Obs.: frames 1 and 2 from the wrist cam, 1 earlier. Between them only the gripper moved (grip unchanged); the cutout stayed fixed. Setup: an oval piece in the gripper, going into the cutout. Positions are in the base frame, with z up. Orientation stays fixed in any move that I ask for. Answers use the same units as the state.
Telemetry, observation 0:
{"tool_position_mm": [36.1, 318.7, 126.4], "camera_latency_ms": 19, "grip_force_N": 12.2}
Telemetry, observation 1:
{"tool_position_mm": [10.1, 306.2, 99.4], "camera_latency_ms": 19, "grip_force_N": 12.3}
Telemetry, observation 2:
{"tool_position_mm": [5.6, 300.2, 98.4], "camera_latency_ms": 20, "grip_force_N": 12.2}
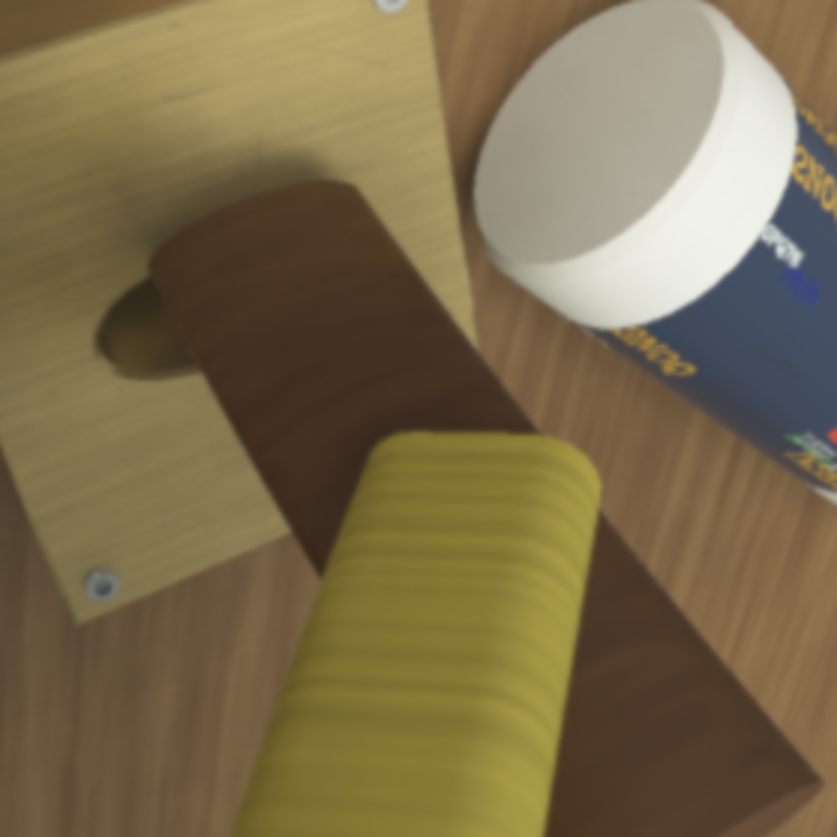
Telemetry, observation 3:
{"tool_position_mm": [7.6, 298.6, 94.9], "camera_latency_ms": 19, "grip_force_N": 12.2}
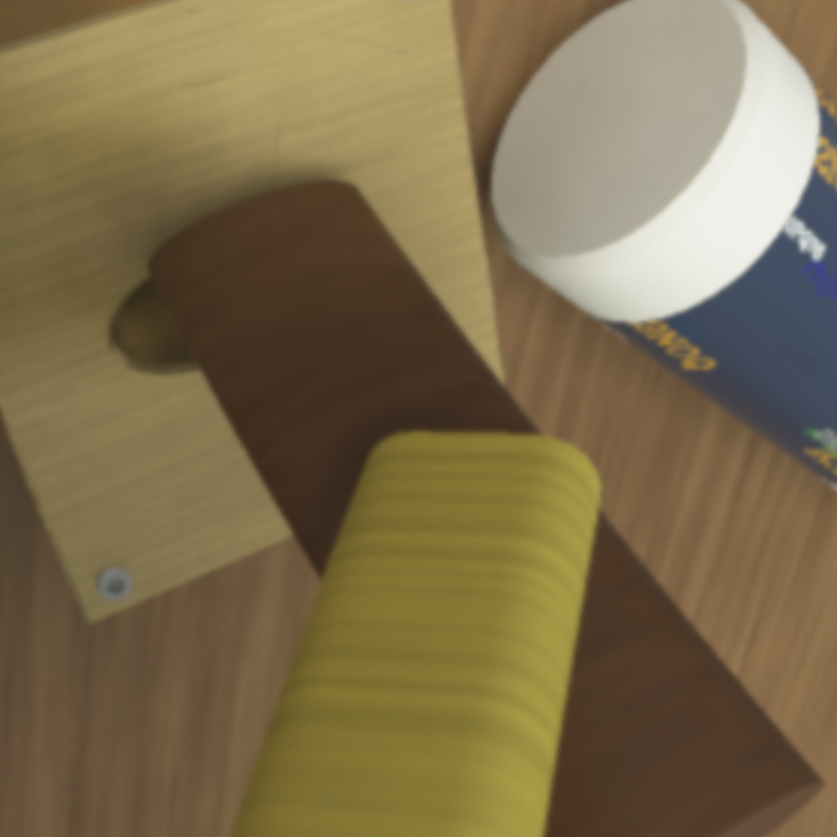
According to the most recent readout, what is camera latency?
19 ms

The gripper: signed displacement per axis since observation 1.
[-2.5, -7.6, -4.5]

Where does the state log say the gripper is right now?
[7.6, 298.6, 94.9]

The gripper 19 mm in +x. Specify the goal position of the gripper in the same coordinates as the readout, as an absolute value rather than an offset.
[26.6, 298.6, 94.9]
